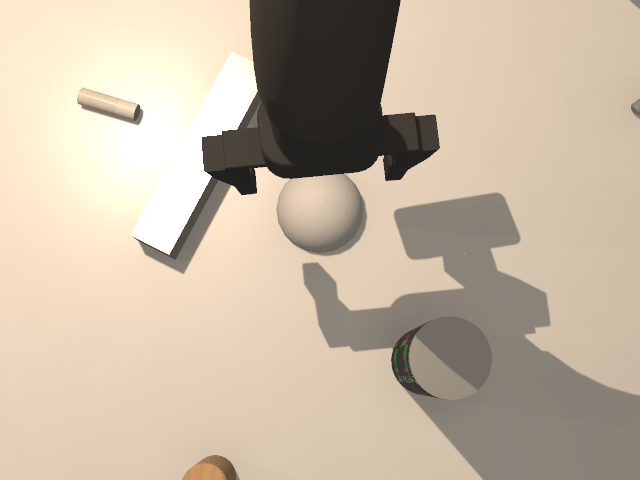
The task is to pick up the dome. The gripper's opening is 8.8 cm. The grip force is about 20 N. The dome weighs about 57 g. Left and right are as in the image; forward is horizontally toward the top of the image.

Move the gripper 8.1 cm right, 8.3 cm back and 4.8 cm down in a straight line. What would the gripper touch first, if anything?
Nothing
